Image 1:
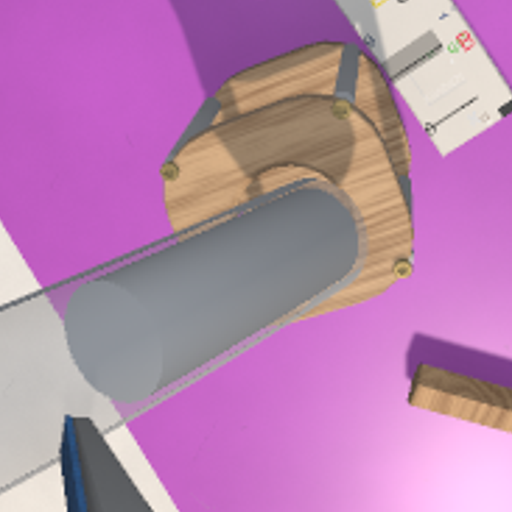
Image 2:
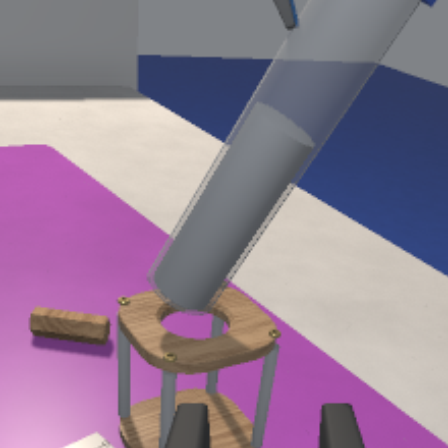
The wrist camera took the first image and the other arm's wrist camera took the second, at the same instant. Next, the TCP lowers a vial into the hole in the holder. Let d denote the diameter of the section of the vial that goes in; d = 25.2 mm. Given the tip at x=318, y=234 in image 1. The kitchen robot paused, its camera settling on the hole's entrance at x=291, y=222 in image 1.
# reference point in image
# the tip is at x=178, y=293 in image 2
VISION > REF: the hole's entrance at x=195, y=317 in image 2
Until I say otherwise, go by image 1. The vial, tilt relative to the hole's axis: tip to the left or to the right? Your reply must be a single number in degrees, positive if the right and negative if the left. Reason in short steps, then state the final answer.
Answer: Tip at x=318, y=234
50 mm back along its center line: x=176, y=309
If it were straight, that would be at x=293, y=351
The difference has a component of 124.4 px to the left
At about 5.78 px/mm, that's 124.4 / 5.78 = 21.5 mm
Its tail end leans asin(21.5 / 50) = 25° that way, so its tip points to the right
So: 25
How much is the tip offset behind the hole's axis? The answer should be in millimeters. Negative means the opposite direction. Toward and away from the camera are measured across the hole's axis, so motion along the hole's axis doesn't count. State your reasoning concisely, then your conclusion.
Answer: Image 1: tip at x=318, y=234, hole at x=291, y=222
Image 2: tip at x=178, y=293, hole at x=195, y=317
Let g be the gap along the axis, d the offset away from image 1's camera, and s the offset to the right in image 1
s ≈ 6.5 mm
In image 1 it looks 0.9 mm out along the axis: 0.4 g + 0.92 d - 0.03 s = 0.9
In image 2 it looks 7.9 mm out along the axis: 0.86 g + 0.51 d + 0.03 s = 7.9
Solving: g = 11.1 mm, d = -3.6 mm
So: -3.6
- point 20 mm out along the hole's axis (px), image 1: x=281, y=259
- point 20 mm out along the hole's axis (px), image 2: x=199, y=268
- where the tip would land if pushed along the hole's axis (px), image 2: x=177, y=320
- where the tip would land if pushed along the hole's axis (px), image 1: x=322, y=215
